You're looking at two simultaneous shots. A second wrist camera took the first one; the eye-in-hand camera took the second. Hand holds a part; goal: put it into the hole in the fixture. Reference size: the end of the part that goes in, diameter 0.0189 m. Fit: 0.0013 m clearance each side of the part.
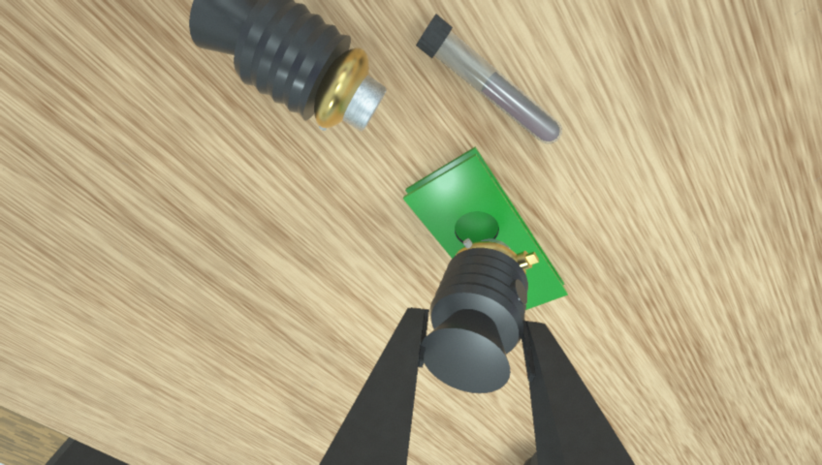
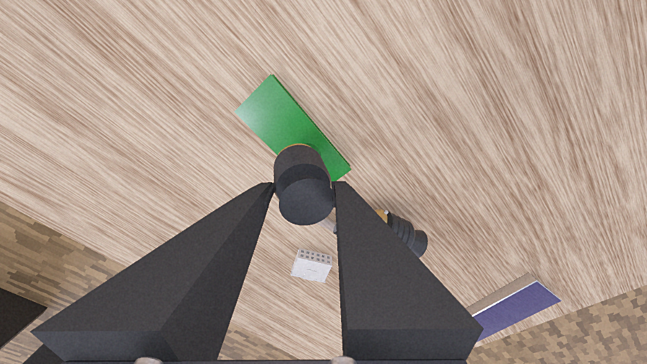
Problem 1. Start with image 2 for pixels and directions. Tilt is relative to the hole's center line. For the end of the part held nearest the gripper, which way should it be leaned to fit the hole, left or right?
left

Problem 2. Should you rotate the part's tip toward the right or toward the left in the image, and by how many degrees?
Toward the right, 13°

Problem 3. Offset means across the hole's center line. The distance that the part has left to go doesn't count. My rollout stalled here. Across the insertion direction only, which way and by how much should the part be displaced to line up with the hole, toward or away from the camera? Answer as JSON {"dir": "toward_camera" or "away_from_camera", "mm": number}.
{"dir": "away_from_camera", "mm": 1}

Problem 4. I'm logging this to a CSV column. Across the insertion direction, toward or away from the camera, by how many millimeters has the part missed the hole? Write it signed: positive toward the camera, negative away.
1

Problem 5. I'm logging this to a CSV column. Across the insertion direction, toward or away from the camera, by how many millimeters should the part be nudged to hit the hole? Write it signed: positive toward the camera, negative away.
-1

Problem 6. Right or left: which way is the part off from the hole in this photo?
It's off to the left.

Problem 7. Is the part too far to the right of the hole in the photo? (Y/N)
N

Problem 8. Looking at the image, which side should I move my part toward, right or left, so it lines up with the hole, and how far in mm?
Right, 8 mm
